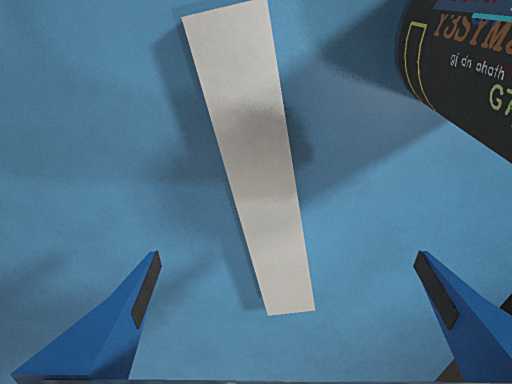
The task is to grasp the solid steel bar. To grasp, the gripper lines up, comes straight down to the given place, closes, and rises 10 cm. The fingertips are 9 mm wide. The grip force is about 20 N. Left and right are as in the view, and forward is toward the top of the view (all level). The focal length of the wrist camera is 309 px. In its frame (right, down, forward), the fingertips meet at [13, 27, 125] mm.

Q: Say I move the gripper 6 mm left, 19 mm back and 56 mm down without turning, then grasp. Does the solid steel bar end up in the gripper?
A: No.

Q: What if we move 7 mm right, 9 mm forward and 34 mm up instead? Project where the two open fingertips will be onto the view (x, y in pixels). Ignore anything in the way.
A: [147, 320] and [497, 321]

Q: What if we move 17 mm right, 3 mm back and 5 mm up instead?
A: [200, 272] and [462, 272]
